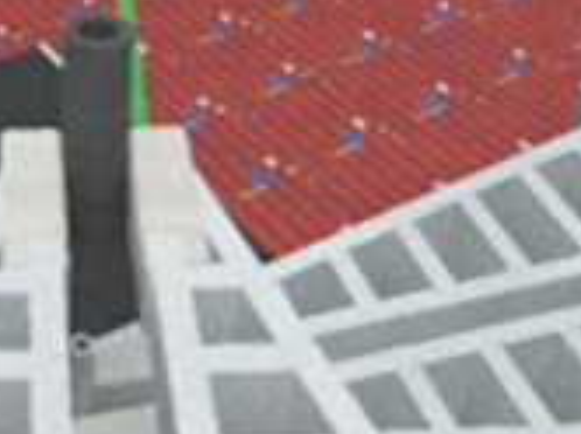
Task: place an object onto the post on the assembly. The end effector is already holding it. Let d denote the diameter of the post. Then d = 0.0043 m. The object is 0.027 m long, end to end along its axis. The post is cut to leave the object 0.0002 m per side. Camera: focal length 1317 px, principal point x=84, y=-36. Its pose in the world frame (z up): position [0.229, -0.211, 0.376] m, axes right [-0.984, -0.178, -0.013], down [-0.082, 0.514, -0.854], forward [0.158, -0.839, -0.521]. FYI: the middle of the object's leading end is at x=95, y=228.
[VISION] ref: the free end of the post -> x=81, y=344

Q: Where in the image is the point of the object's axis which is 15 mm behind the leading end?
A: x=96, y=120

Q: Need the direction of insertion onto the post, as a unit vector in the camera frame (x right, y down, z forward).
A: [-0.03, 0.86, 0.50]

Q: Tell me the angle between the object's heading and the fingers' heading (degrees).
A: 90°

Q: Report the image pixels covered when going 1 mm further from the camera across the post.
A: 6.0

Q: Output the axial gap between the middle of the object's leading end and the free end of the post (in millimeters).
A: 21 mm

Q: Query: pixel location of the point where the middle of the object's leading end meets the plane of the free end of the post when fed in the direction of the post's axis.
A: x=88, y=361

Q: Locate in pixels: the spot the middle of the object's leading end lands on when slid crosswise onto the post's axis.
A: x=87, y=213

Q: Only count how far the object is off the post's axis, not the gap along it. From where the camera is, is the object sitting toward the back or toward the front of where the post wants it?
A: front

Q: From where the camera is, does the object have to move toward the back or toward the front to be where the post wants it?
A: back

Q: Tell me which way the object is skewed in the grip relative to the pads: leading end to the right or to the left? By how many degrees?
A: 0°

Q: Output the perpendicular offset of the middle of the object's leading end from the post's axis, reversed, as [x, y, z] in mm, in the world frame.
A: [1.4, -2.5, 0.0]

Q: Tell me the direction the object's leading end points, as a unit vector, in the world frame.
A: [0.01, 0.07, -1.00]

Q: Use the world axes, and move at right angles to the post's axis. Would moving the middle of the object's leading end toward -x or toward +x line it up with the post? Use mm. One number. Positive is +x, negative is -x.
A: 1

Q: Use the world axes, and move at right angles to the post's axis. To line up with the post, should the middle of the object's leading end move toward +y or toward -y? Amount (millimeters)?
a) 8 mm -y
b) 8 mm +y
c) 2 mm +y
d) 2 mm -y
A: d

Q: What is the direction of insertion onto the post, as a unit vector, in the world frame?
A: [0.04, 0.03, -1.00]
